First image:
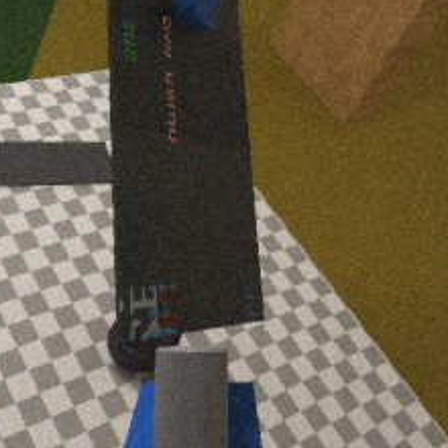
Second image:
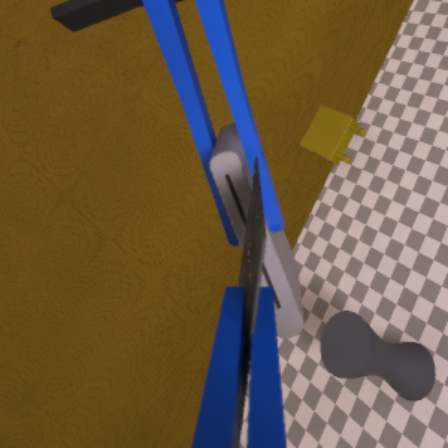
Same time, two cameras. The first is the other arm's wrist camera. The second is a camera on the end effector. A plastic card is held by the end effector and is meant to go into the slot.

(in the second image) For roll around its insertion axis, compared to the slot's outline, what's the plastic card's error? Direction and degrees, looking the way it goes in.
Clockwise 29°
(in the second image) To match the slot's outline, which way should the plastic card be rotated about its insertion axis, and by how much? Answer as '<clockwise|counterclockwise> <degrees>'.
counterclockwise 29
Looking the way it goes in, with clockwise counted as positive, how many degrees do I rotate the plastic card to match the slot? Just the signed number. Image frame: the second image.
-29
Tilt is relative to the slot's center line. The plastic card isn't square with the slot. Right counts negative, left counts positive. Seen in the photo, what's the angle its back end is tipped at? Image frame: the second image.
-2°
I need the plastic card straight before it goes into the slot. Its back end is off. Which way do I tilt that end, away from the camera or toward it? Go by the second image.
Away from the camera.
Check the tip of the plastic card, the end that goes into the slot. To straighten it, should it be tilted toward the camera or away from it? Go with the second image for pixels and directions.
Toward the camera
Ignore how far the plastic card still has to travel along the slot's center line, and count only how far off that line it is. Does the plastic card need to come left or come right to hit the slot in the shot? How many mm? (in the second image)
Right, 3 mm
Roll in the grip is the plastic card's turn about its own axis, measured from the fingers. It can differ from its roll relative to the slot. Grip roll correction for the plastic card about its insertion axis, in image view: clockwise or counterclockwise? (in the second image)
counterclockwise
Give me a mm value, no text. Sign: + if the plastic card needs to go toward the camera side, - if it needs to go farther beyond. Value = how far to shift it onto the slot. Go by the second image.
-6
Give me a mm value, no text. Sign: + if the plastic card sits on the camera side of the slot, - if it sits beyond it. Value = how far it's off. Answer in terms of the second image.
6
